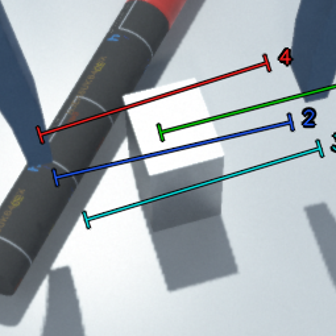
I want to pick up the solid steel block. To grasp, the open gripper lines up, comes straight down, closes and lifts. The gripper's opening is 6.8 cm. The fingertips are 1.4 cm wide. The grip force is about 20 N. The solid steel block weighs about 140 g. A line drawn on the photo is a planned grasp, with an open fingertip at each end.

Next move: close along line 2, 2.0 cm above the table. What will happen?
It's held firmly, and lifts cleanly.
